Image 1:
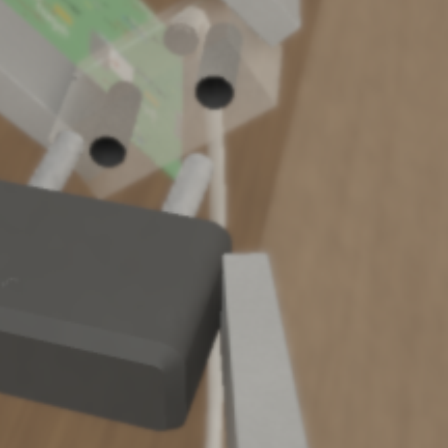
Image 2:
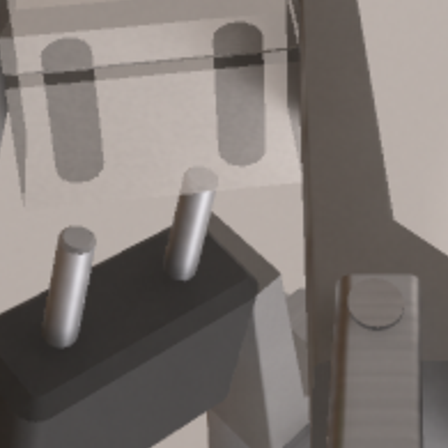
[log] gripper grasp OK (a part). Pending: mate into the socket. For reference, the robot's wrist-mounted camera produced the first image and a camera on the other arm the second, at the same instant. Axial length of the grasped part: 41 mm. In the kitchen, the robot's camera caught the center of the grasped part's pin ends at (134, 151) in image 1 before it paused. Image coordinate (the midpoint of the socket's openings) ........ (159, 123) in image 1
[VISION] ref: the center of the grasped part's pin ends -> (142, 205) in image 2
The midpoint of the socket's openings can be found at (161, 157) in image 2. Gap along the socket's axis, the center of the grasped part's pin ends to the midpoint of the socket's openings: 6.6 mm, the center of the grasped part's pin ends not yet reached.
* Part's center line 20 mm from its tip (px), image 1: (86, 248)
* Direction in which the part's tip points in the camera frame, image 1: [0.32, -0.64, 0.70]
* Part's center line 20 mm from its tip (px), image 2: (117, 319)
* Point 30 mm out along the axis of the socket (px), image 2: (175, 331)
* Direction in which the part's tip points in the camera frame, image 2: [0.20, -0.85, -0.49]
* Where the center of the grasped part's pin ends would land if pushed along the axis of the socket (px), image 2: (138, 164)
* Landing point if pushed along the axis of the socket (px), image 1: (141, 127)
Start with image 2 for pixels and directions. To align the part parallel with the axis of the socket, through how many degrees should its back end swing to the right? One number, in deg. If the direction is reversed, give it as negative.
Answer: 13
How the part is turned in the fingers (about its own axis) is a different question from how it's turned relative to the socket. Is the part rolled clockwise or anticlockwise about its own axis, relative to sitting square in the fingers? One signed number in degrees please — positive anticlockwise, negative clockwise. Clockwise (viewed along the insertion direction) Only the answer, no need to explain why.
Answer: 1
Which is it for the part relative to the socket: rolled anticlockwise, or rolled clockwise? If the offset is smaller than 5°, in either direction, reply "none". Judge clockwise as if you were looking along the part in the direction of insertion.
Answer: Clockwise
